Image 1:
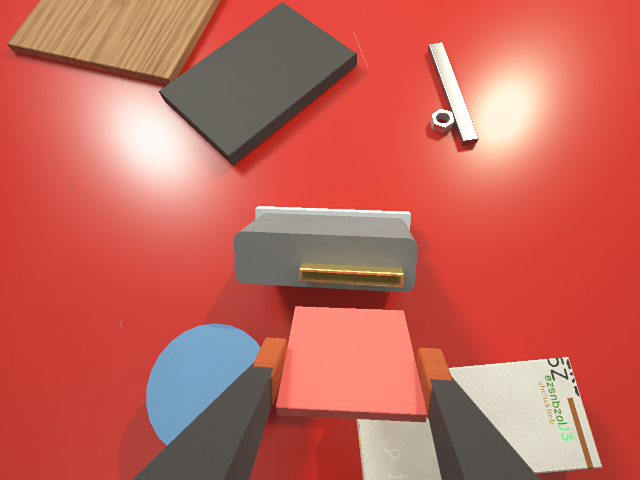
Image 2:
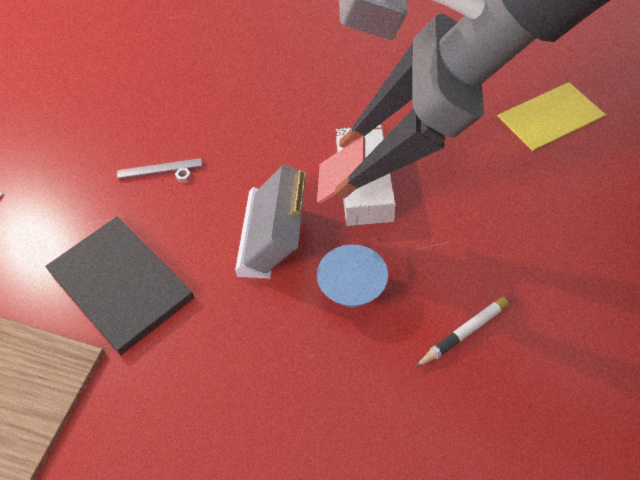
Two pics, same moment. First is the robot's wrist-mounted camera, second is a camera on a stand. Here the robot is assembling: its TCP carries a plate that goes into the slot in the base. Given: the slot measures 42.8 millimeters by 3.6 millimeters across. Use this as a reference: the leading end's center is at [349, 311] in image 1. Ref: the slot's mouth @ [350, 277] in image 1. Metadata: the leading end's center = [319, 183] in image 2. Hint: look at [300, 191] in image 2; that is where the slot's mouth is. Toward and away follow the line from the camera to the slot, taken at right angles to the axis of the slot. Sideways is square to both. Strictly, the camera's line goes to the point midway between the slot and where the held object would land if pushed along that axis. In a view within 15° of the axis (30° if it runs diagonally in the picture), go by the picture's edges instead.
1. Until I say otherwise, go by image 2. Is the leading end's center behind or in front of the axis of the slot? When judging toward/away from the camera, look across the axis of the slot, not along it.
behind

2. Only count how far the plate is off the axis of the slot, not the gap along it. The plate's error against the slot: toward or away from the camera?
Away

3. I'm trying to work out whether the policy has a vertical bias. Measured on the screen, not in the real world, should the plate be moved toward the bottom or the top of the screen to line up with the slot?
Top

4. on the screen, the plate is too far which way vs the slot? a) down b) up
a

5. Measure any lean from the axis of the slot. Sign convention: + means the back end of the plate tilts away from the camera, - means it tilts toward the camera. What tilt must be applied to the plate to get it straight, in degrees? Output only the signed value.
-8

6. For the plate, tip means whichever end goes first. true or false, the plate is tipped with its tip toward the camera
true

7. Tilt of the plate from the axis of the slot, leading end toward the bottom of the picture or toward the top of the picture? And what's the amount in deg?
8 degrees up

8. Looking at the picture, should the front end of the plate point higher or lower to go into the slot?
lower
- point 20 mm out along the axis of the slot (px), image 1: [349, 294]
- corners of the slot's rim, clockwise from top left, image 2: [300, 171], [304, 172], [299, 211], [295, 210]
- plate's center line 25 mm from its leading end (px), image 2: [340, 170]
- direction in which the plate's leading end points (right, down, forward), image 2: [-0.70, 0.39, 0.60]
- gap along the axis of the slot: 19.0 mm
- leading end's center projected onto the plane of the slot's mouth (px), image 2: [307, 194]
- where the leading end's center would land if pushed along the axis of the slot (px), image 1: [350, 294]

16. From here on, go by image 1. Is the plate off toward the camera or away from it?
away

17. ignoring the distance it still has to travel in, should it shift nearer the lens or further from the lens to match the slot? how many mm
nearer the lens, 7.7 mm
